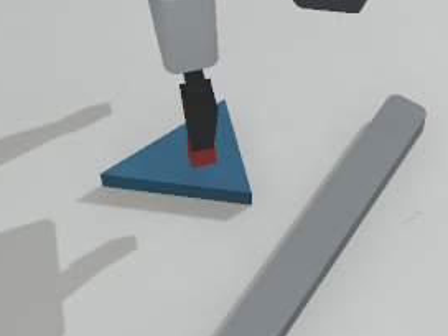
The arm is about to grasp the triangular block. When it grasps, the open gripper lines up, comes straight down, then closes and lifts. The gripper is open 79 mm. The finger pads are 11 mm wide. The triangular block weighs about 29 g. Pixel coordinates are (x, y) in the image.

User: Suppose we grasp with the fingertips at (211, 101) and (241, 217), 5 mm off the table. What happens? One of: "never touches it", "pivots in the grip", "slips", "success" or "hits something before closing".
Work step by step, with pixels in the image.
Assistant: Way in: clear.
The fingers overlap it by 8 mm from their tips.
Width at the pads: 62 mm
Once gripped, the pads press on it about 25° from head-on.
Weight: about 29 g
Center of mass: (193, 160), 18 mm horizontally from the middle of where it's gripped
The pads can hold that.
Answer: success
